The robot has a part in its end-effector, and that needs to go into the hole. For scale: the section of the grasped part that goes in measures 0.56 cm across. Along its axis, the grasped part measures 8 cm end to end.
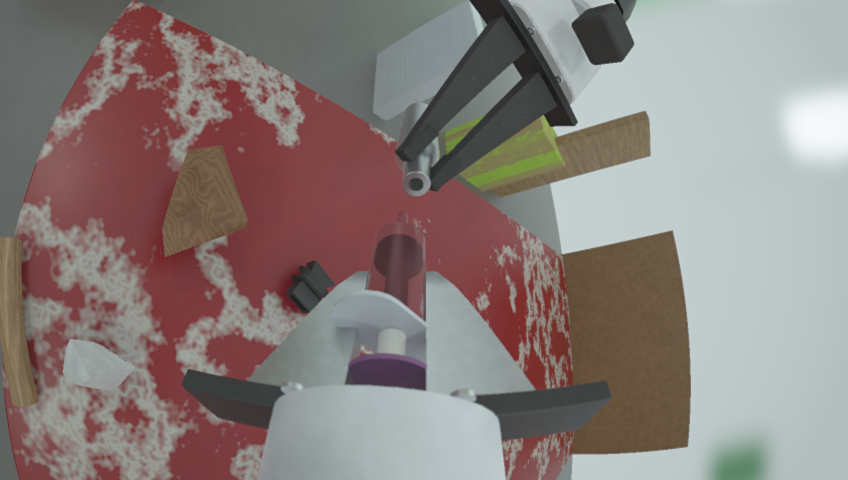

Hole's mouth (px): (416, 184)
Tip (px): (402, 214)
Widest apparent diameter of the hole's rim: 15 px
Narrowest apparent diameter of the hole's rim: 13 px
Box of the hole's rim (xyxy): [408, 177, 423, 191]
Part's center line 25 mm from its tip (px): (399, 250)
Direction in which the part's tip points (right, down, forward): [0.00, -0.62, 0.79]
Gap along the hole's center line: 7.0 mm
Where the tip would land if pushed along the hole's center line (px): (403, 206)
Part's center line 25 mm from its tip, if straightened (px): (399, 250)
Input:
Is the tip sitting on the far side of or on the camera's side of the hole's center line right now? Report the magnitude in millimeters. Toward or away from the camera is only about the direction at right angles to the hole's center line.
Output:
12.0 mm to the far side
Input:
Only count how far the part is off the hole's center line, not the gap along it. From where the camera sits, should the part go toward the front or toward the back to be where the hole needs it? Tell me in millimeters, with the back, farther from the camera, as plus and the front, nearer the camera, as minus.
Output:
-12.0 mm
